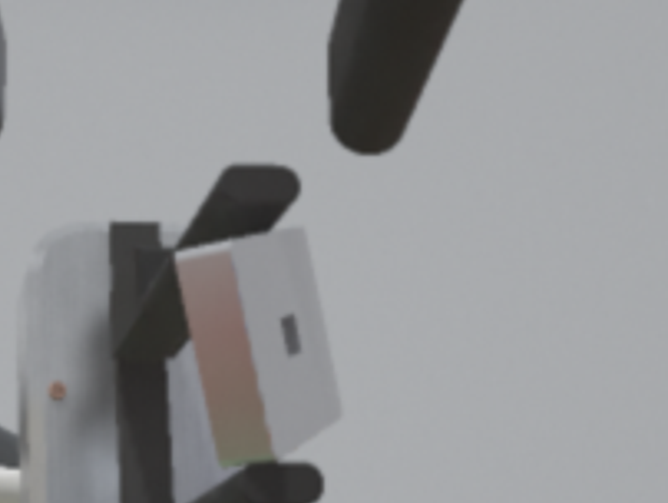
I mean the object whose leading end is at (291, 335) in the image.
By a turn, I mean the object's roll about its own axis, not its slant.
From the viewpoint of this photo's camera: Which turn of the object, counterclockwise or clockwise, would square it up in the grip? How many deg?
20.2 degrees clockwise
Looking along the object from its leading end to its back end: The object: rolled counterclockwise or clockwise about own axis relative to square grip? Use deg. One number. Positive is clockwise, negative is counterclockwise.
-20.2
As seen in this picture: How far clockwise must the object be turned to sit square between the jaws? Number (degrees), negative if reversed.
20.2
